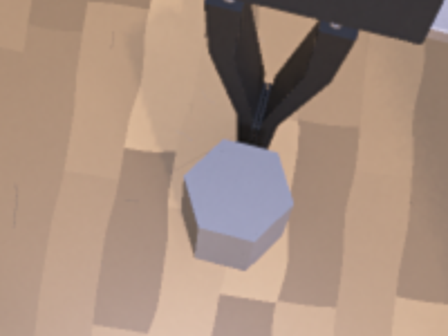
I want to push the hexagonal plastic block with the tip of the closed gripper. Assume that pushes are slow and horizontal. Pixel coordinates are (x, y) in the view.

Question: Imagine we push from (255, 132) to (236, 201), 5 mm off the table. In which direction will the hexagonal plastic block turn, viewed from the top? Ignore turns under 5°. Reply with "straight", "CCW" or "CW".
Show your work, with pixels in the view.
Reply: In the view, it goes mostly down.
The center of mass is at (234, 207). Projected to the push's height, it's at (232, 219).
The push's line passes through the center of mass.
Pushing down, through the center of mass, slides it with almost no turn.
Answer: straight
